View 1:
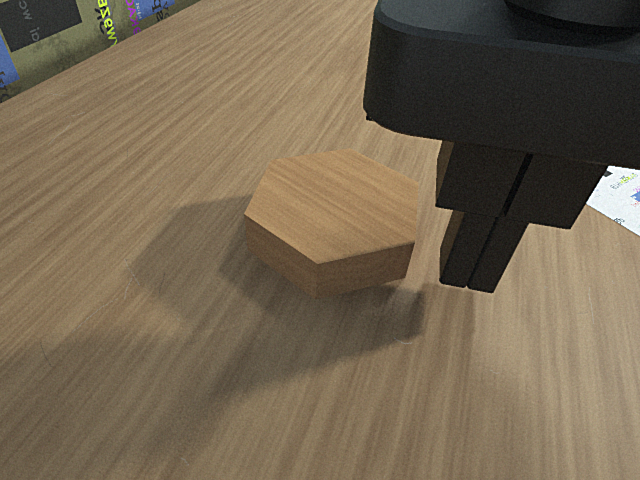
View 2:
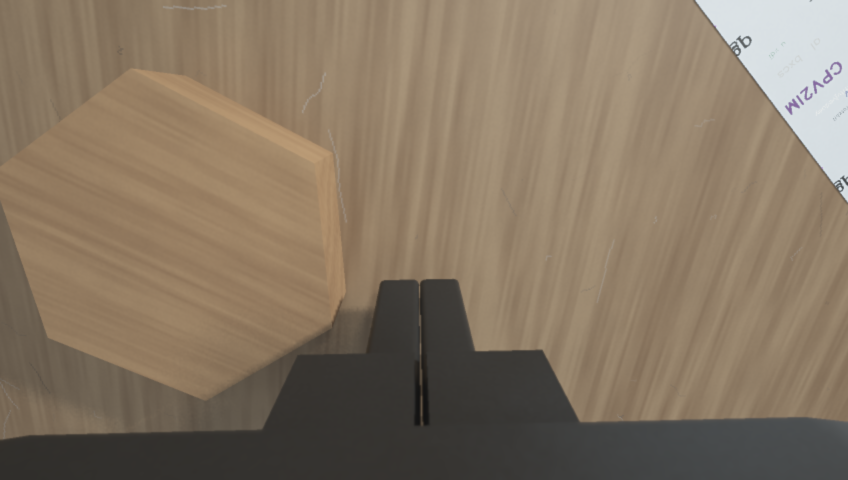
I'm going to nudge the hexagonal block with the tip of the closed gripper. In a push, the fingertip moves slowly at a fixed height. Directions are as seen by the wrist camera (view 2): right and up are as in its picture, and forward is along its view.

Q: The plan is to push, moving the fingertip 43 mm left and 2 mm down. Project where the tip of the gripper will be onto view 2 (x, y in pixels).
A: [268, 323]

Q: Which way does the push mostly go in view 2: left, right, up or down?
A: left

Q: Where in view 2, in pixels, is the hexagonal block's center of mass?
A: [195, 241]

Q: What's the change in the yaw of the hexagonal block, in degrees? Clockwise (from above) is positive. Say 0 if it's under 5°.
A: 18

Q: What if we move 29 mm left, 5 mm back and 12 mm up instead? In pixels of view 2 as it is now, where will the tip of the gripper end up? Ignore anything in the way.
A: [313, 275]

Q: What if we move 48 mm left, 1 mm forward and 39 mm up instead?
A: [254, 179]
